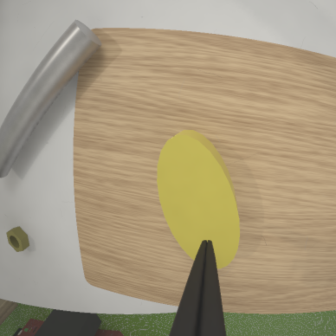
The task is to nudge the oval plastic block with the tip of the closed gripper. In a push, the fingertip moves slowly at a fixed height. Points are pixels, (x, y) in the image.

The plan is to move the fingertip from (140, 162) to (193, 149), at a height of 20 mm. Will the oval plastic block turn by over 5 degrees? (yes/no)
yes
